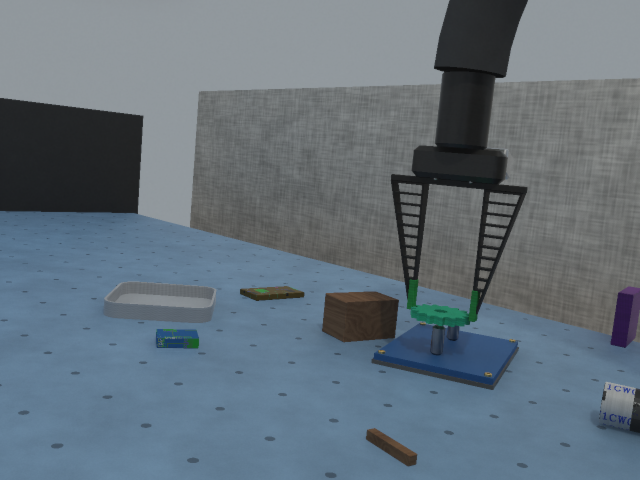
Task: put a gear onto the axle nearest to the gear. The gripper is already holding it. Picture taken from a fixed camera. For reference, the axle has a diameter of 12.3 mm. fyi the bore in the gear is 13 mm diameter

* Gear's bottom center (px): (440, 319)
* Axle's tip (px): (439, 325)
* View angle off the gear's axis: 77°
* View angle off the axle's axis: 77°
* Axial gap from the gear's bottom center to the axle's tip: 6.2 mm
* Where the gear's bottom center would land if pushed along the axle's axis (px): (439, 325)
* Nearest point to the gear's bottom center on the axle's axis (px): (440, 319)

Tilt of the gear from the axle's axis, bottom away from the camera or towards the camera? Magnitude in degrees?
0°

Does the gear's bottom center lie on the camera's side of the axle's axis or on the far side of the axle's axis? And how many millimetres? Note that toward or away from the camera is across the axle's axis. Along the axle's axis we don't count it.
Can't tell exactly from this view: probably between 8.0 mm to the camera's side and 10.0 mm to the far side. A closer look or another angle would help.
